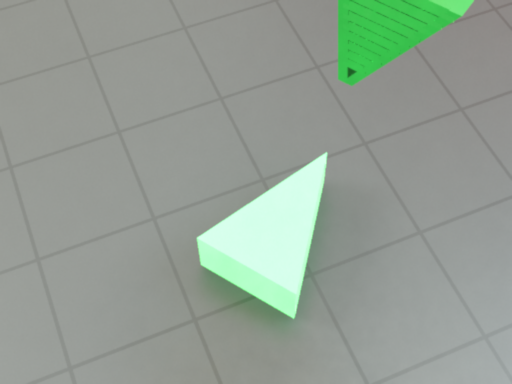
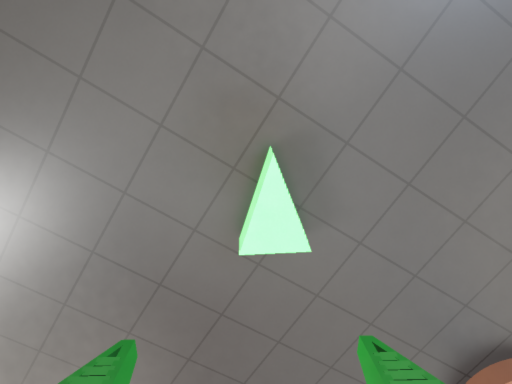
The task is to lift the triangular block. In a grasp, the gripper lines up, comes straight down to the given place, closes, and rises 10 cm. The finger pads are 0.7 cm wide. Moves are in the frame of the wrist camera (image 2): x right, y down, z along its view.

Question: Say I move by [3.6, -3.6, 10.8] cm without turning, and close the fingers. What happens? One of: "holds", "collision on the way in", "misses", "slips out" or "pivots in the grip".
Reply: collision on the way in
